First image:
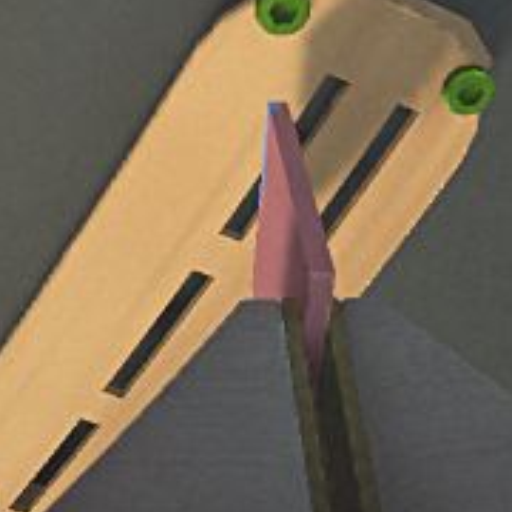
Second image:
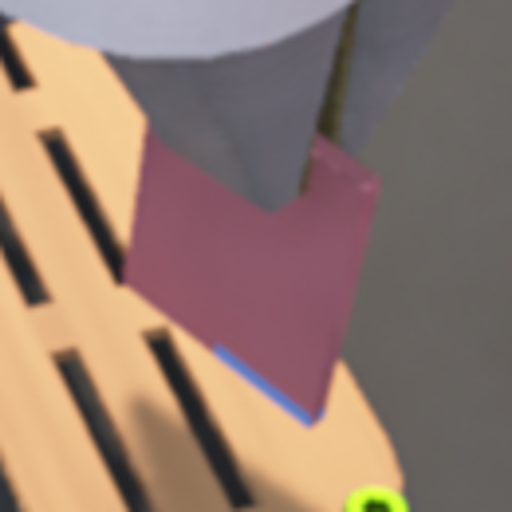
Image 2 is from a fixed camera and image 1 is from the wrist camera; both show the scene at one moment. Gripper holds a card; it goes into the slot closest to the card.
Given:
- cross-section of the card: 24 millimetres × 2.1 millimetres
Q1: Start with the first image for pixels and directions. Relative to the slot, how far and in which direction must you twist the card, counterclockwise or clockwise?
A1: Twist it 25° clockwise.
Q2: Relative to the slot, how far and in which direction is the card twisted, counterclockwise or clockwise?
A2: It's twisted 25° counterclockwise.
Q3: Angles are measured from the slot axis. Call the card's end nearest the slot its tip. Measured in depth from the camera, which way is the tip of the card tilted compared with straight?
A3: Away from the camera
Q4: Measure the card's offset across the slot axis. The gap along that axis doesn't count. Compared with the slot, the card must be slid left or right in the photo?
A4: Right
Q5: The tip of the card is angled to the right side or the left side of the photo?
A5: It is angled to the left side.
